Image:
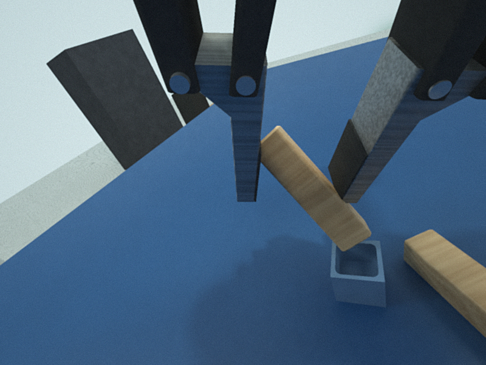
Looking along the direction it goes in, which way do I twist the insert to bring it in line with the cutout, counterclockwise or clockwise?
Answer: Twist it 17° clockwise.

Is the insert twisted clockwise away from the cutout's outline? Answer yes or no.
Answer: No

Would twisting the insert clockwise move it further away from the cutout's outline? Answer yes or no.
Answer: No

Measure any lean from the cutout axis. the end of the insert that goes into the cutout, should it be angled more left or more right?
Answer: left

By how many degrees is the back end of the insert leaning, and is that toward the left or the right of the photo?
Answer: 30°, toward the left.

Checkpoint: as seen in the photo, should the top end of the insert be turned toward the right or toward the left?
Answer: right

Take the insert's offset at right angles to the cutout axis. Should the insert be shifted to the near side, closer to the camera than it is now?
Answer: Yes

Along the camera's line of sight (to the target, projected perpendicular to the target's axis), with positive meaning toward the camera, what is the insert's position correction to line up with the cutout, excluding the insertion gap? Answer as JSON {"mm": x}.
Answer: {"mm": 7.9}

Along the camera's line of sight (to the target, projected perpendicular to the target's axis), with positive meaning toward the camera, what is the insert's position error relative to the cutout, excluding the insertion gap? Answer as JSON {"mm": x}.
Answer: {"mm": -7.9}

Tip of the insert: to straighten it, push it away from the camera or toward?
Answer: Away
